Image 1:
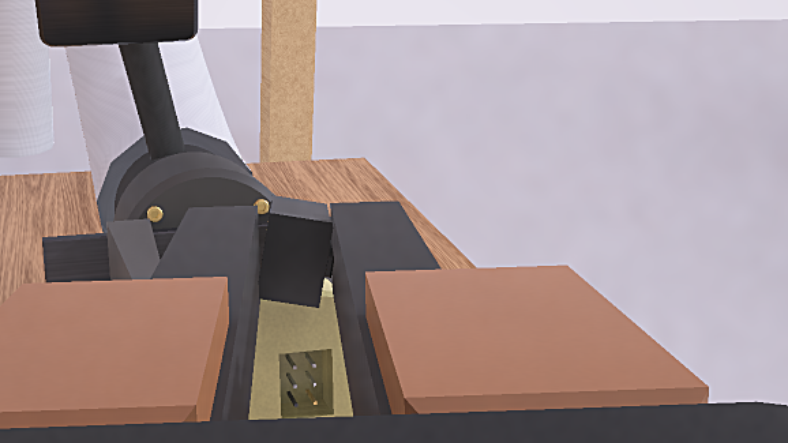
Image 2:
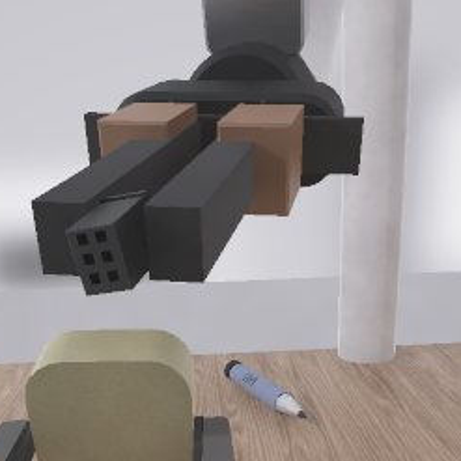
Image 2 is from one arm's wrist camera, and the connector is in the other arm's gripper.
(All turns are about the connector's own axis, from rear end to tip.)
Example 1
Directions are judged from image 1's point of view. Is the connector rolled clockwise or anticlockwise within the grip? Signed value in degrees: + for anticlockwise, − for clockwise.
-11

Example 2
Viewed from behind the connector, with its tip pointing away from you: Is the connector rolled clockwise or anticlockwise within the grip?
Clockwise

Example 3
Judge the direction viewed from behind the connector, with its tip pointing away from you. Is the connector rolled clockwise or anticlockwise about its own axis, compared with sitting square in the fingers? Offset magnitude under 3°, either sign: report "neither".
Clockwise

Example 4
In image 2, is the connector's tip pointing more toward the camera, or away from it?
Toward
